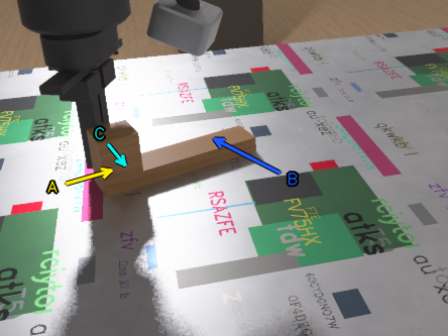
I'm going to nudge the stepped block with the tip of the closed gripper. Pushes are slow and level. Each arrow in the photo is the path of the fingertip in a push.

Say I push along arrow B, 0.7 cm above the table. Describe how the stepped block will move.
It slides, and turns counterclockwise by about 25° (seen from above).
